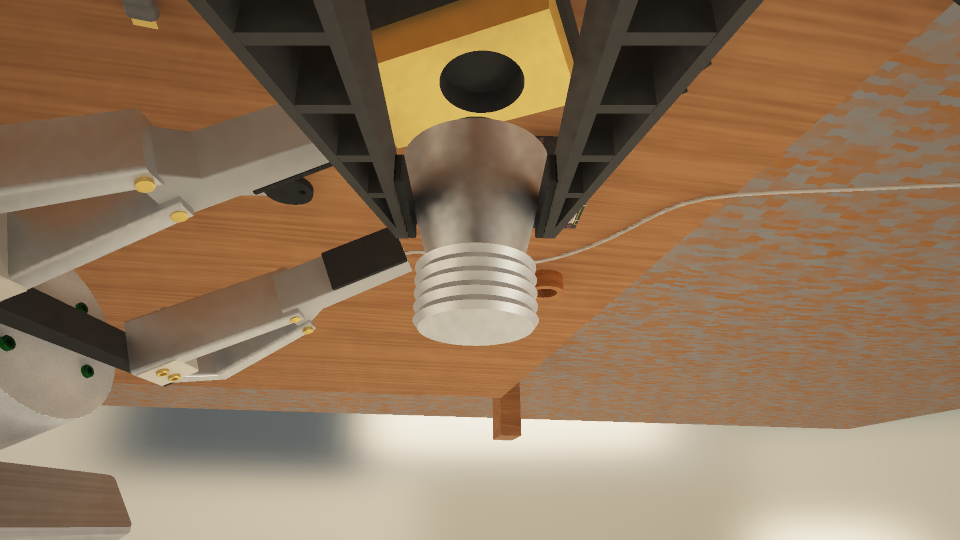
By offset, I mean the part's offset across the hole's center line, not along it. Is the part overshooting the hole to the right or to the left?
left
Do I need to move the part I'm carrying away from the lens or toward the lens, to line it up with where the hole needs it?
I need to move it away from the lens.
